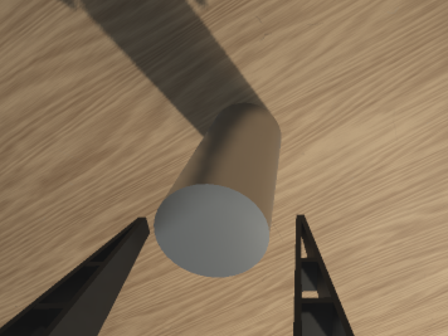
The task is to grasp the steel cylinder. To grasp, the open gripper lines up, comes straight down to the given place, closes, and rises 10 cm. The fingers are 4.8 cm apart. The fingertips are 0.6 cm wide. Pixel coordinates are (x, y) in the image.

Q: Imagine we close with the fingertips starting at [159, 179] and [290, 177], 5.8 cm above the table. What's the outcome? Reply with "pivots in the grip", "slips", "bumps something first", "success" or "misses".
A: success
